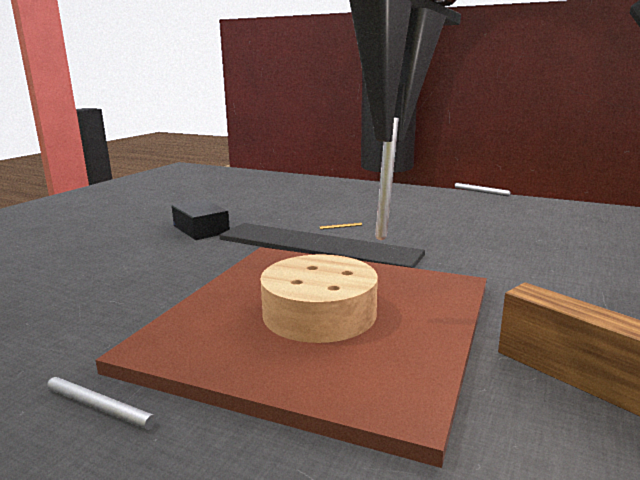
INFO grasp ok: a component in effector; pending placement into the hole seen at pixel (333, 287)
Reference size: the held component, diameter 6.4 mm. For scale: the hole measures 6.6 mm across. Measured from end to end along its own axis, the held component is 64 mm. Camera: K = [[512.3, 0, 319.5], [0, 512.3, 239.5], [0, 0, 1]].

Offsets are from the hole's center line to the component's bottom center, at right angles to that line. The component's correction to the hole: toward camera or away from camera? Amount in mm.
Toward camera, 12 mm.
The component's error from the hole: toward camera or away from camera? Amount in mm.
Away from camera, 12 mm.
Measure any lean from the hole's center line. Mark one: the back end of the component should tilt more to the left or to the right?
left
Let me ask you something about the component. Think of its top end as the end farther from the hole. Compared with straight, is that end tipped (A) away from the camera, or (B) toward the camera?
A
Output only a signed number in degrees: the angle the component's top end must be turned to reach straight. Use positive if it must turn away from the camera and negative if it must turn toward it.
-3
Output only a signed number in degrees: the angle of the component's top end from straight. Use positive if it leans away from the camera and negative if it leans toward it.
3
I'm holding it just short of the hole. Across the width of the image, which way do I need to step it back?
To the left.
